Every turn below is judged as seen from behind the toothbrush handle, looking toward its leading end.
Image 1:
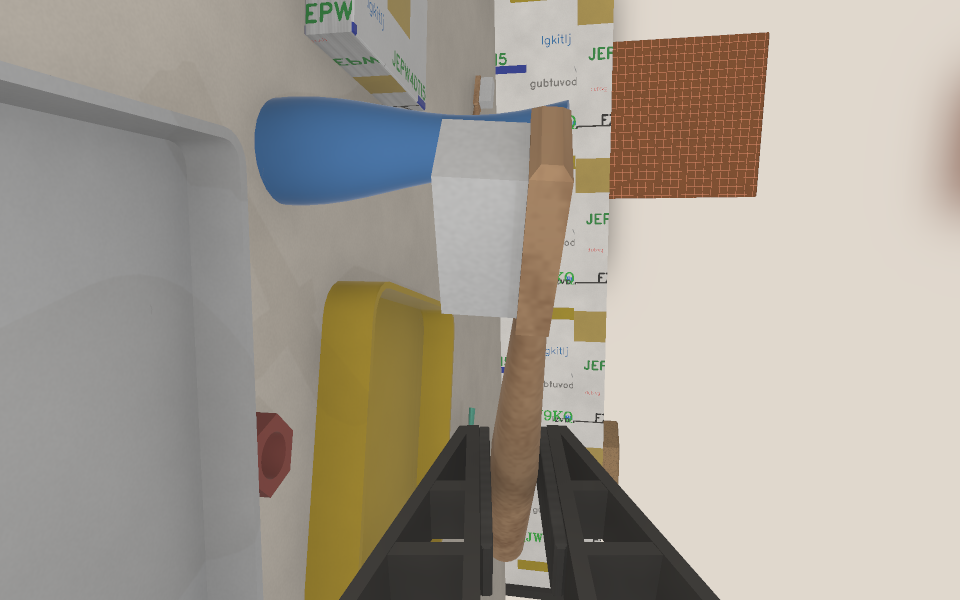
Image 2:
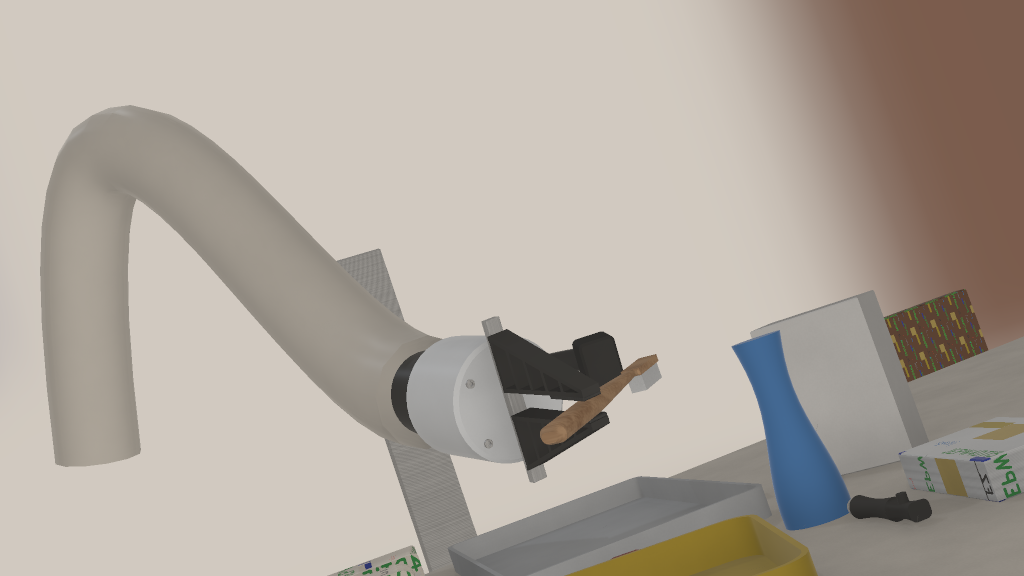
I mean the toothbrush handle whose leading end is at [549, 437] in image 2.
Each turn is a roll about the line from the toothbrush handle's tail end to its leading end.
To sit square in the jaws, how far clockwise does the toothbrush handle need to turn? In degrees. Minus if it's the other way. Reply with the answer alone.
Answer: -5
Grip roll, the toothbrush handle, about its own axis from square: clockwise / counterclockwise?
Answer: clockwise
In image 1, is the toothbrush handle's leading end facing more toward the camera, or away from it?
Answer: away
